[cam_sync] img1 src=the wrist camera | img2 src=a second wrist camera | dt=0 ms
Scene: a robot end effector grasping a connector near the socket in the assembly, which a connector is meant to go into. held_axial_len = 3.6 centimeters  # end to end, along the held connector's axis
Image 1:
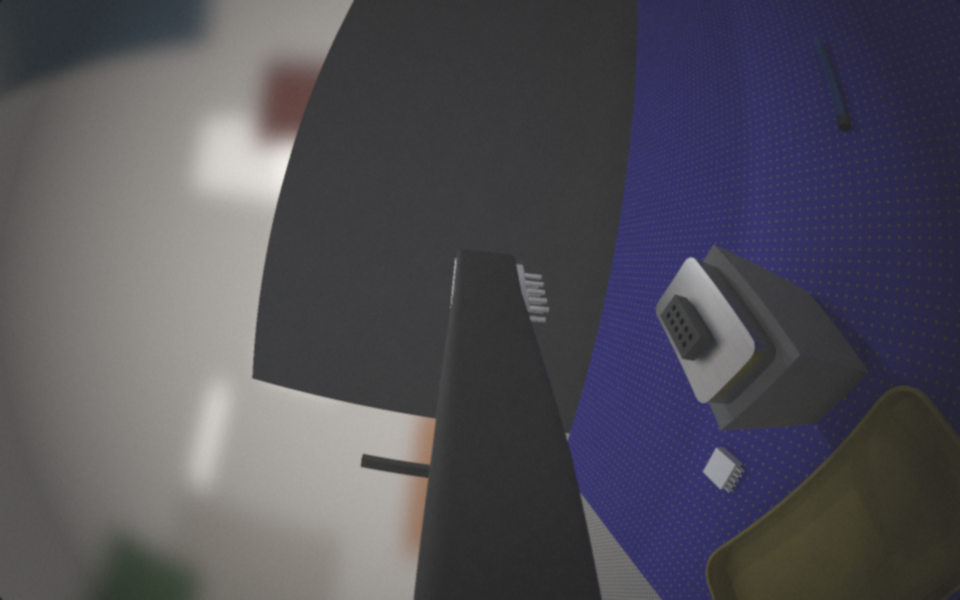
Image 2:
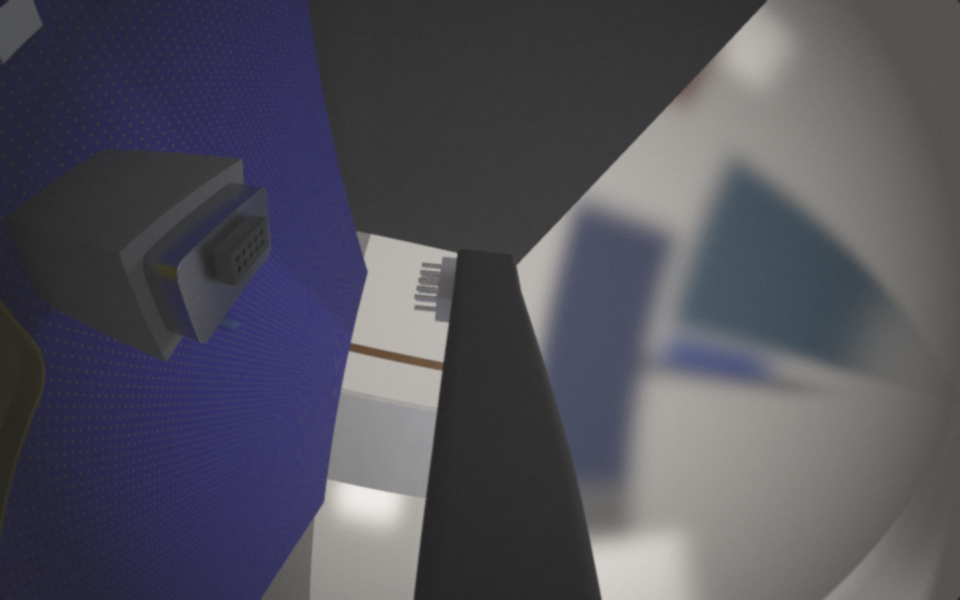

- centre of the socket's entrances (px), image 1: [678, 325]
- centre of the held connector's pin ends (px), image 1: [543, 297]
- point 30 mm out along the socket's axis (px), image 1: [631, 314]
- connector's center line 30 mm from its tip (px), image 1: [467, 290]
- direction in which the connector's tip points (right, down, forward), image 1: [0.99, 0.10, 0.08]
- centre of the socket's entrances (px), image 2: [251, 250]
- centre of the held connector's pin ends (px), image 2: [418, 285]
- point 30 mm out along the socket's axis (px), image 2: [313, 264]
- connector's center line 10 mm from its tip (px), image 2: [443, 287]
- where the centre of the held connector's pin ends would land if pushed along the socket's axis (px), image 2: [250, 248]
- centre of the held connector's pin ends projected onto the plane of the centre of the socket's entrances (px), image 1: [678, 327]

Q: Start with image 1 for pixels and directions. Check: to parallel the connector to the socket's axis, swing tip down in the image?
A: yes

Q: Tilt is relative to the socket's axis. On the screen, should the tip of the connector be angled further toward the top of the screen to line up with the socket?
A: No

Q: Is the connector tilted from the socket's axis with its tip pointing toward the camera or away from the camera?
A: toward

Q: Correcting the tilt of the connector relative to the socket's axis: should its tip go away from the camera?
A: yes

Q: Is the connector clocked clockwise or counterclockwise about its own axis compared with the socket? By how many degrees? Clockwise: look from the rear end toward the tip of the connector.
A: 0.0°
